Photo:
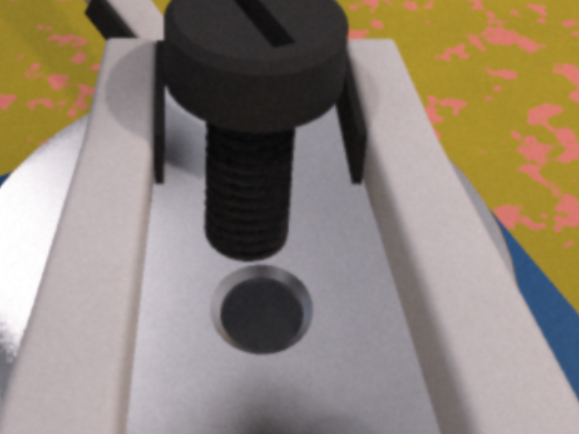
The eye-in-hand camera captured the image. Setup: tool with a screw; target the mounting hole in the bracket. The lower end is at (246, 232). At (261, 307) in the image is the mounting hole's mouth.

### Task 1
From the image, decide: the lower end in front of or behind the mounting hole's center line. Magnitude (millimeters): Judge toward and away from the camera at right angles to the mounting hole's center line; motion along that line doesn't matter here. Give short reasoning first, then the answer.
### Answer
Lower end at (246, 232), mounting hole at (261, 307)
Gap along the axis ≈ 31.6 mm
Pushed straight in, it lands at (252, 335)
Its miss has a component of 26.8 px toward the viewer
Scale that way ≈ 4.35 px/mm
Offset = 26.8 / 4.35 = 6.2 mm
=> In front, 6.2 mm
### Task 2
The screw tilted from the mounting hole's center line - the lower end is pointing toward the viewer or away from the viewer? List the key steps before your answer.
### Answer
If it were straight, the screw would be seen about 39° from end-on
It's seen about 45° from end-on
Its upper end leans 45 - 39 = 6° away from the viewer, so its lower end points toward the viewer
=> Toward
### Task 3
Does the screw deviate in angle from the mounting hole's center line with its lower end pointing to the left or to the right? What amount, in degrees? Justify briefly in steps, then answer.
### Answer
Lower end at (246, 232)
30 mm back along its center line: (251, 102)
If it were straight, that would be at (238, 115)
The difference has a component of 13.9 px to the right
At about 5.88 px/mm, that's 13.9 / 5.88 = 2.4 mm
Its upper end leans asin(2.4 / 30) = 5° that way, so its lower end points to the left
=> Left, 5 degrees
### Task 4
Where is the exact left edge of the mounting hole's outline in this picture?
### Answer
(219, 309)
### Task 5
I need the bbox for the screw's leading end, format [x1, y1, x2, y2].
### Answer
[206, 204, 285, 261]
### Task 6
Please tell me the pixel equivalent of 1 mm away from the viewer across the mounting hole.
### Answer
4.3
